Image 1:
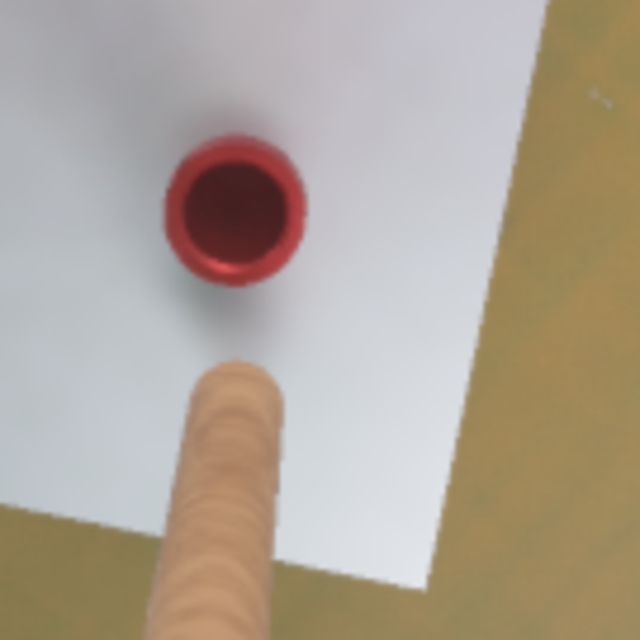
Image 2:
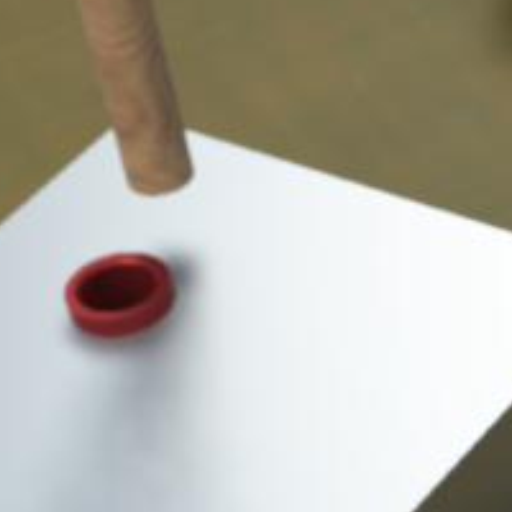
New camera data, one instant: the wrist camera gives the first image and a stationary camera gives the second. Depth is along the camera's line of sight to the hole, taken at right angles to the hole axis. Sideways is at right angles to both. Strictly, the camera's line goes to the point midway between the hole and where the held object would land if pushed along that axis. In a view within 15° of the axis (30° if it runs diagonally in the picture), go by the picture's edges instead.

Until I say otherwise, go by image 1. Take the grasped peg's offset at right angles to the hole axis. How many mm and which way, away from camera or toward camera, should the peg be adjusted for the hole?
15.4 mm toward the camera.
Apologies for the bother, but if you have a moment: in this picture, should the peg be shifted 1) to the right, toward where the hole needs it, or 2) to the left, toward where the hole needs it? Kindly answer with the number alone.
2
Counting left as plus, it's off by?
-2.9 mm
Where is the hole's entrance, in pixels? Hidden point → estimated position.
[234, 215]
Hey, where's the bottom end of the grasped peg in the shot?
[236, 408]
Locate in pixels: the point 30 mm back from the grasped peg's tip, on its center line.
[211, 599]
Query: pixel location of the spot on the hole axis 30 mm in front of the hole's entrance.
[210, 346]
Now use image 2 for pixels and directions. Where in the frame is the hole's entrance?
[117, 285]
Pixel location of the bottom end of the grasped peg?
[160, 176]
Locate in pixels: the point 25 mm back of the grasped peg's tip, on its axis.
[119, 17]
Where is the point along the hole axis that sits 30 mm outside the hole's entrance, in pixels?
[61, 98]
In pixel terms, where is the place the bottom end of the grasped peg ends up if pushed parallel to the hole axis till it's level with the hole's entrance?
[170, 209]
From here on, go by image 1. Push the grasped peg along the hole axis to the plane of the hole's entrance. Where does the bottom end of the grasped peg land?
[240, 381]
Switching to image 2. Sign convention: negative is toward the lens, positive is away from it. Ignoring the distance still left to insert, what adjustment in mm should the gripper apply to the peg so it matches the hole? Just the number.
-12.9
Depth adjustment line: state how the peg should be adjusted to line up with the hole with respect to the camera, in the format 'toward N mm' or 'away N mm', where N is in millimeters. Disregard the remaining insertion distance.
toward 12.9 mm
